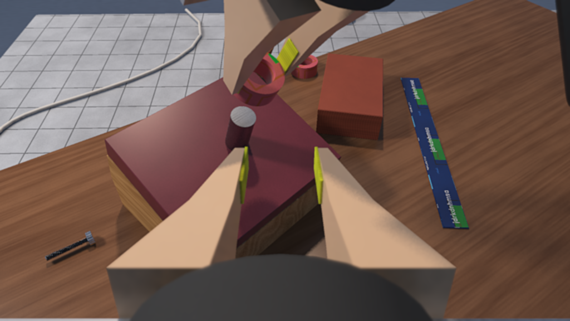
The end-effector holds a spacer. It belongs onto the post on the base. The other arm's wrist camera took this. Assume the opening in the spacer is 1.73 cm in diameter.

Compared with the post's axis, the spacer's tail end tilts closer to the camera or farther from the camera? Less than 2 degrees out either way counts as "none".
Closer
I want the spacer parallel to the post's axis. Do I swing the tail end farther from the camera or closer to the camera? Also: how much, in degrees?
5 degrees farther
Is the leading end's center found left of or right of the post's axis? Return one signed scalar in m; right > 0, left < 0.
0.0003
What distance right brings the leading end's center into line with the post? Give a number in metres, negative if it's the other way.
-0.0003
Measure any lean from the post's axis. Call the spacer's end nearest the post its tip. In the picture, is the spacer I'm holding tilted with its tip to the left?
Yes
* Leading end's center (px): [252, 84]
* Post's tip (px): [243, 116]
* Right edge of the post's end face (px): [255, 119]
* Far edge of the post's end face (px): [246, 106]
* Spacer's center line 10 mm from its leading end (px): [258, 74]
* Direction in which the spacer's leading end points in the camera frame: [-0.37, 0.39, 0.84]
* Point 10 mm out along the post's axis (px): [246, 106]
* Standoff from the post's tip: 0.0294 m
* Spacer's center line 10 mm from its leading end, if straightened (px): [255, 72]
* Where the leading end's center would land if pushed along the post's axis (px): [244, 116]
